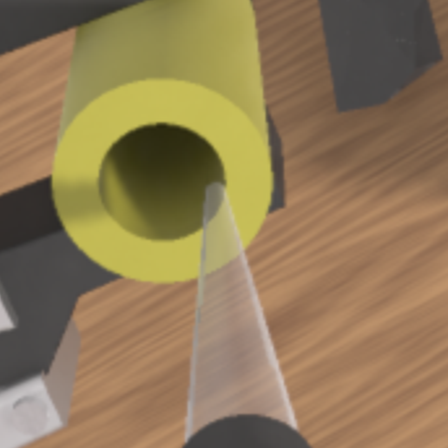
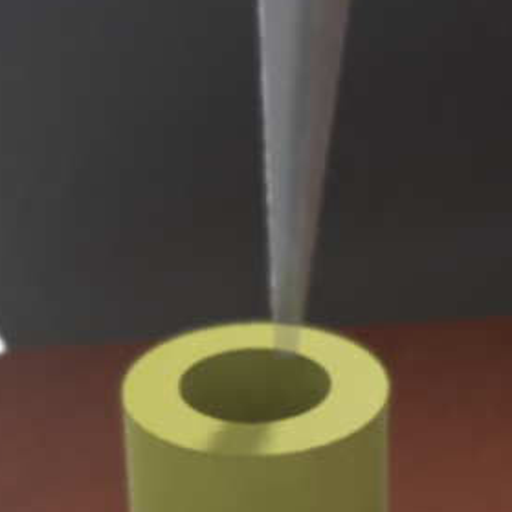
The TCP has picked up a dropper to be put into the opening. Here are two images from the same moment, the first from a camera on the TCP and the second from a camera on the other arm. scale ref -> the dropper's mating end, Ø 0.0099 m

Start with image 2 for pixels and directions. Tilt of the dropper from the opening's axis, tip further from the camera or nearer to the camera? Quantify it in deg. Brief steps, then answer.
If it were straight, the dropper would be seen about 62° from end-on
It's seen about 63° from end-on
Its rear end leans 63 - 62 = 1° further from the camera, so its tip points nearer to the camera
So: 1 degree nearer
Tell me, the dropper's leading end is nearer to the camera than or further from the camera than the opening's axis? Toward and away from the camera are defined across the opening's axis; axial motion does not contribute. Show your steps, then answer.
Image 2: tip at [286, 354], opening at [254, 383]
Image 1: tip at [215, 191], opening at [162, 182]
Let g be the gap along the axis, d the offset away from image 2's camera, and s the offset to the right in image 2
s ≈ 2.8 mm
In image 2 it looks 2.5 mm out along the axis: 0.87 g + 0.49 d - 0.01 s = 2.5
In image 1 it looks 5.5 mm across the axis (right is positive): 0.92 d + 0.39 s = 5.5
Solving: g = 0.2 mm, d = 4.8 mm
So: further
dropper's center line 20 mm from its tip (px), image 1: [226, 289]
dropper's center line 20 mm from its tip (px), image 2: [296, 140]
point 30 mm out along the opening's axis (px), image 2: [243, 43]
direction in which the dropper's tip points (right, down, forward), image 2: [-0.03, 0.94, 0.34]
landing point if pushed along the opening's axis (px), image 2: [286, 356]
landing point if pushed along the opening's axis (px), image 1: [215, 190]
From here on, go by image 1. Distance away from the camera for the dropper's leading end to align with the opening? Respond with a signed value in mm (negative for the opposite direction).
-0.9
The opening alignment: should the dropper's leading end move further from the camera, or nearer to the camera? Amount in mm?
0.9 mm nearer
